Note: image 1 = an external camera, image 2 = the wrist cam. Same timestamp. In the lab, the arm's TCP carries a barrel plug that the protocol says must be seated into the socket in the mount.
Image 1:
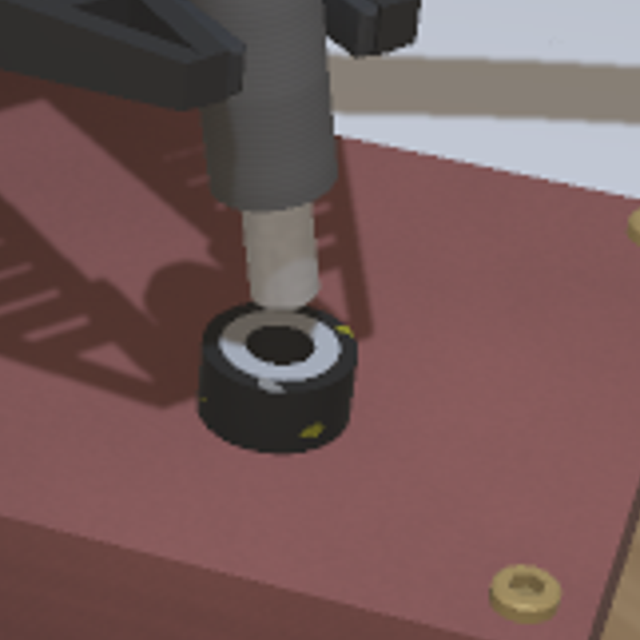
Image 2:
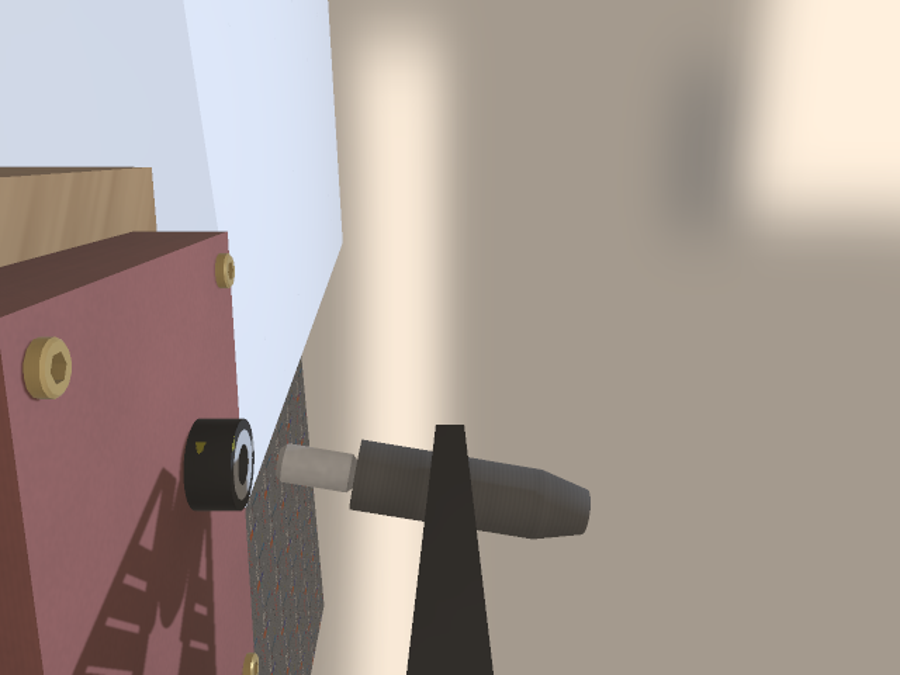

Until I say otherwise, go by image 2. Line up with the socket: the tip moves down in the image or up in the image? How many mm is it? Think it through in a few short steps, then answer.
Tip at (278, 461), socket at (243, 464)
Gap along the axis ≈ 4.9 mm
Pushed straight in, it lands at (243, 461)
Its miss has a component of 2.9 px up in the image
Scale that way ≈ 7.16 px/mm
Offset = 2.9 / 7.16 = 0.4 mm
Answer: down, 0.4 mm

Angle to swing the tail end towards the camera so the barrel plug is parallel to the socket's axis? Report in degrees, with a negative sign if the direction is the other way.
5

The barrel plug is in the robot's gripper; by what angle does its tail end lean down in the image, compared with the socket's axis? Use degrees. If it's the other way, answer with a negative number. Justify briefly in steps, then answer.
Tip at (278, 461)
30 mm back along its center line: (486, 495)
If it were straight, that would be at (490, 462)
The difference has a component of 34.0 px down in the image
At about 7.11 px/mm, that's 34.0 / 7.11 = 4.8 mm
Its tail end leans asin(4.8 / 30) = 9° that way, so its tip points up in the image
Answer: 9
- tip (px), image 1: (286, 298)
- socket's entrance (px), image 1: (280, 345)
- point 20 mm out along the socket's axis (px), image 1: (303, 130)
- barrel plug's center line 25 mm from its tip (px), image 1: (255, 12)
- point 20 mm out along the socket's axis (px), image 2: (384, 464)
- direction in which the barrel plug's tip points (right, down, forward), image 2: [-0.98, -0.17, -0.06]
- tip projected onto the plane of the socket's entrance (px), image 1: (280, 349)
